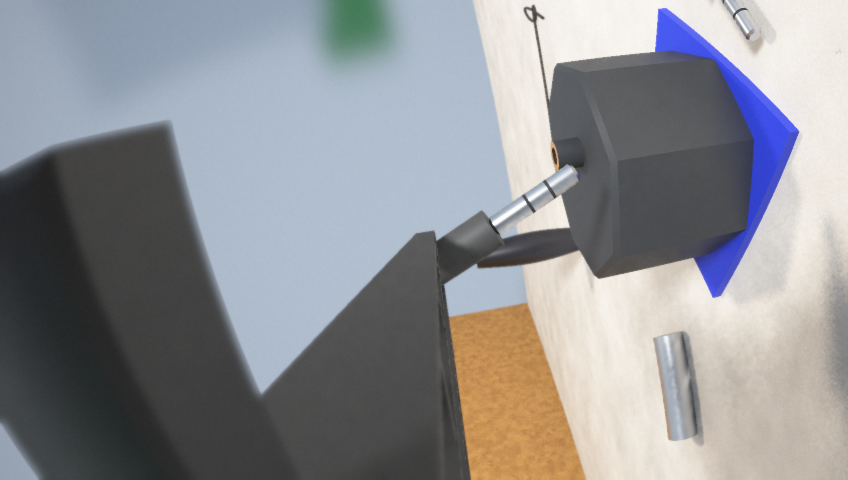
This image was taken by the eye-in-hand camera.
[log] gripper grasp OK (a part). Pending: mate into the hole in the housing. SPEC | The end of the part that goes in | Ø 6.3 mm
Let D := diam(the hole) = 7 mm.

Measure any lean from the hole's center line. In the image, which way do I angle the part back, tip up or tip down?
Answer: Tip down

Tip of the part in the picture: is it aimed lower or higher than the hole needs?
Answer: higher

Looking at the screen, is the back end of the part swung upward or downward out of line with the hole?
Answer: downward

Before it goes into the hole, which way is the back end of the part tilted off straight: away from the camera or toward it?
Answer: The back end is tilted 6° away from the camera.

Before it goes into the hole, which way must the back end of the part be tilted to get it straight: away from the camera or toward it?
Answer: The back end must be tilted 6° toward the camera.

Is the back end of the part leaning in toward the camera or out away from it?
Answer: away

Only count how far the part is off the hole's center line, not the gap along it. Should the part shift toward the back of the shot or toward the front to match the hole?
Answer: Toward the back

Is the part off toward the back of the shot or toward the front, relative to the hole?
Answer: Toward the front

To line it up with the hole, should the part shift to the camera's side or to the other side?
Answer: the other side

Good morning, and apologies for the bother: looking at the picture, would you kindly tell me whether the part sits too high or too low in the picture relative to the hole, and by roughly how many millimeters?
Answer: Too low, by 6 mm

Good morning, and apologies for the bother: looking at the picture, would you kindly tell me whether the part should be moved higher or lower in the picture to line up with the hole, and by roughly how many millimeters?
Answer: Higher, by 6 mm
